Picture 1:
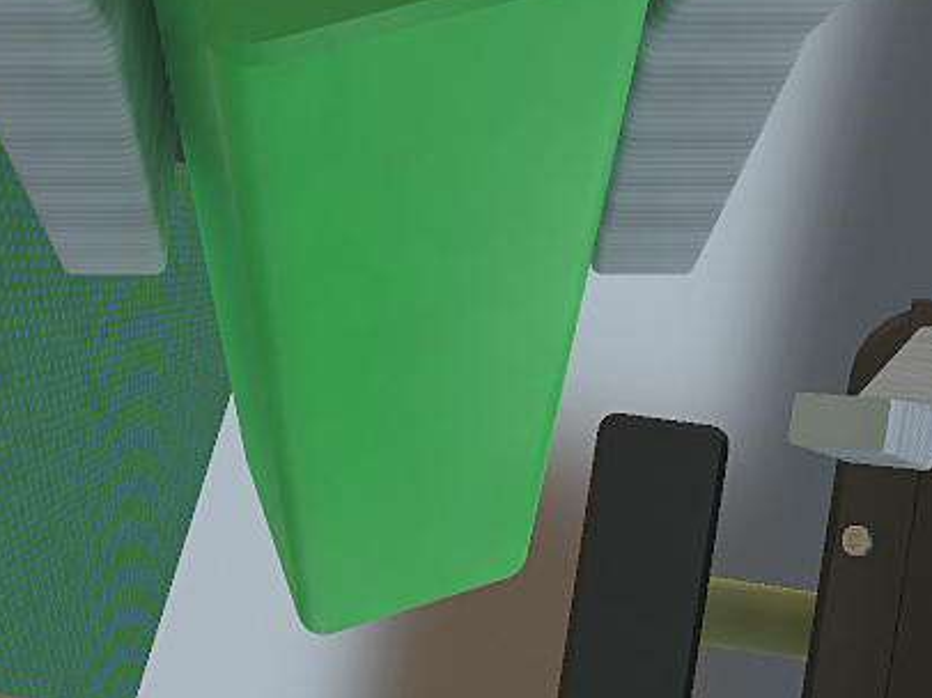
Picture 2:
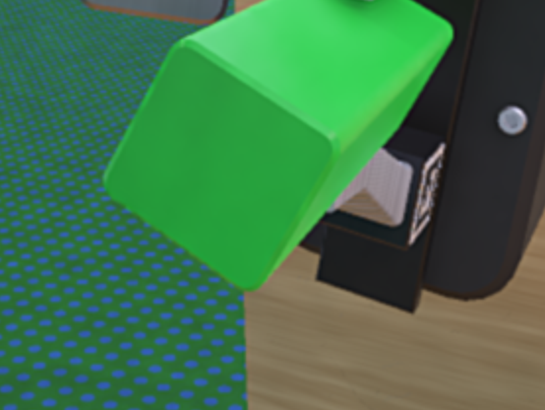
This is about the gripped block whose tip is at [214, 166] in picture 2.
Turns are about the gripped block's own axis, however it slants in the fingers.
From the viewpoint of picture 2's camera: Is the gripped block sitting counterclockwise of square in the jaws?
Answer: no
